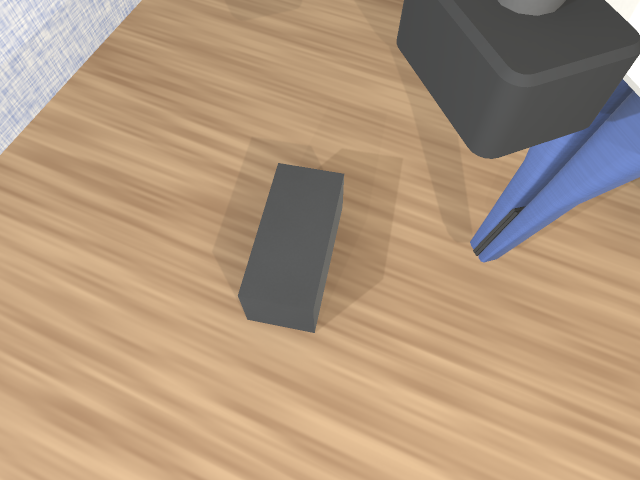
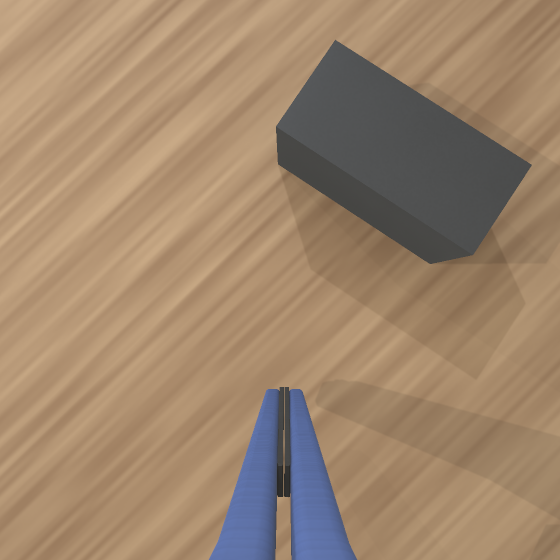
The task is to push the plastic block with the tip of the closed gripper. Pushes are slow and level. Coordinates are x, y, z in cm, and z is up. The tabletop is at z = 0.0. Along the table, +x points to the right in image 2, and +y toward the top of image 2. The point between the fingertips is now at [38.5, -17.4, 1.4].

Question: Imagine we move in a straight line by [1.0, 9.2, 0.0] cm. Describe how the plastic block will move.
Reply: It slides, and turns clockwise by about 30° (seen from above).

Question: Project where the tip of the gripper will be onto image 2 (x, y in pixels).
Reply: [315, 114]

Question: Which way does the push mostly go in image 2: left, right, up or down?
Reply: up

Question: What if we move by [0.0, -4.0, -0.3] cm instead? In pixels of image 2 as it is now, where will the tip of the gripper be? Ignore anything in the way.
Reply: [284, 523]

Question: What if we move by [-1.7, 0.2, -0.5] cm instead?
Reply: [233, 388]
